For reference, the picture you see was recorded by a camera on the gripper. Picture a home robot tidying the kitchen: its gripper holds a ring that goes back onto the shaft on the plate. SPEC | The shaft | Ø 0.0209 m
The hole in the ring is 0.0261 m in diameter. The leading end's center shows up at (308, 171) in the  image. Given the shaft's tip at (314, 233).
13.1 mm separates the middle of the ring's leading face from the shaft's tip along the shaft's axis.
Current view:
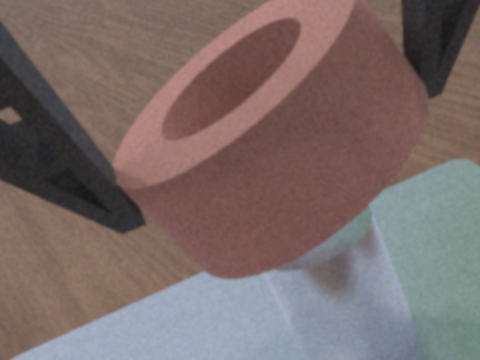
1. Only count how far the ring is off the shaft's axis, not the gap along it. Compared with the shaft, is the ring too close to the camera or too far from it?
Too close
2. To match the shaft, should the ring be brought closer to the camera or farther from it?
Farther
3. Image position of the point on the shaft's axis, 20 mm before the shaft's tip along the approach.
(269, 129)
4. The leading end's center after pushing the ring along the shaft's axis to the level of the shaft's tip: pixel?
(336, 239)
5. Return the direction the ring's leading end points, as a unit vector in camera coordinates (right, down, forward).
[0.55, 0.64, 0.53]
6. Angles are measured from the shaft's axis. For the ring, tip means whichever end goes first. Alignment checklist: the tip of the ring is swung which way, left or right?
right
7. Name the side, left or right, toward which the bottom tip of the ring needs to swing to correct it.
left
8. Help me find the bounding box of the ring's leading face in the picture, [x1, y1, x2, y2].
[197, 74, 429, 280]
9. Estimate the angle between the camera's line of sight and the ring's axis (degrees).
67 degrees
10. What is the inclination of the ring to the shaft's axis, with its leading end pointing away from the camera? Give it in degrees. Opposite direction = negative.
1
